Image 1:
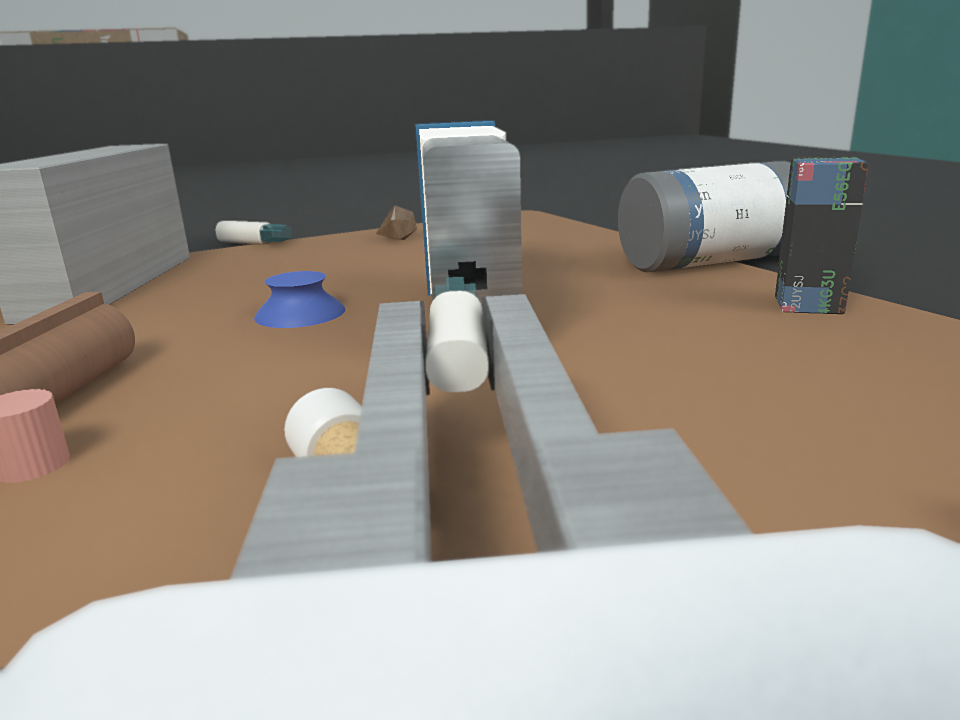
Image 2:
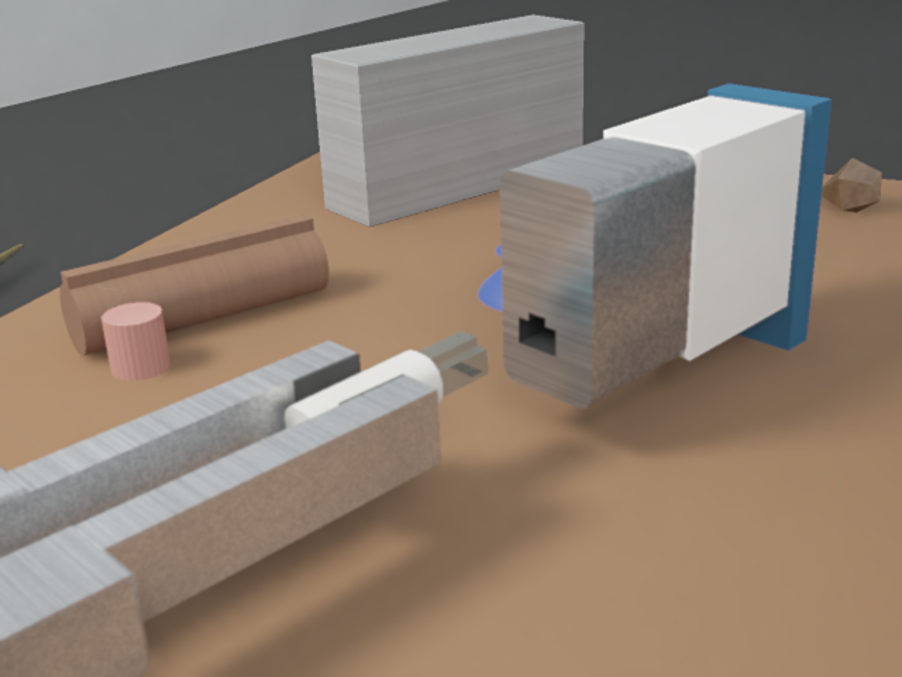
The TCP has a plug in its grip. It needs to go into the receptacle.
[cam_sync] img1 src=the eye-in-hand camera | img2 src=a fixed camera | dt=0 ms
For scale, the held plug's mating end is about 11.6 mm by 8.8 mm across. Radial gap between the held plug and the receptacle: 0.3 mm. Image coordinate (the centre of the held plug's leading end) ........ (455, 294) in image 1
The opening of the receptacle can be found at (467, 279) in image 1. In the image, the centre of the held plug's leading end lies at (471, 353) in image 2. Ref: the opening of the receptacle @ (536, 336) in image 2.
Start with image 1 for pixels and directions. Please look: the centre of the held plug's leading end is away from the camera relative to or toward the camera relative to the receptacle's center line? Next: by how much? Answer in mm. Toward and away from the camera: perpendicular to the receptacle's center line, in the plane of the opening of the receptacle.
1 mm toward

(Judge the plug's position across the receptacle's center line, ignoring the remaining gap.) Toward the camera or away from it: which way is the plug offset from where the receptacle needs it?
Toward

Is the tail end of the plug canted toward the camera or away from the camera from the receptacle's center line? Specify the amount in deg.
3 deg away

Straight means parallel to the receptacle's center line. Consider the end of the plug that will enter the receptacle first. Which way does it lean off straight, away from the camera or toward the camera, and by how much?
Toward the camera, 3°

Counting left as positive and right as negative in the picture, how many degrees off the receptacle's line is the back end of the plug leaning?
3°

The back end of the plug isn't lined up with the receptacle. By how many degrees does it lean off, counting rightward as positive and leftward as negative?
-3°
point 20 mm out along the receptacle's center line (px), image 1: (472, 297)
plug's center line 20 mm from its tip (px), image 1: (456, 320)
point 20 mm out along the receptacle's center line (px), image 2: (479, 363)
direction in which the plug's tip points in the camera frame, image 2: [0.75, -0.36, 0.56]
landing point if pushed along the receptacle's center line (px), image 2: (522, 330)
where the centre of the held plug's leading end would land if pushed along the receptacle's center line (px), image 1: (452, 279)

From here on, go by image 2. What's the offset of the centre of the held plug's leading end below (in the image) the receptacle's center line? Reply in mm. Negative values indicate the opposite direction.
-3

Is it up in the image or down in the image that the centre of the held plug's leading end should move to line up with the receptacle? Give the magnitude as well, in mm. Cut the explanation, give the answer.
3 mm down
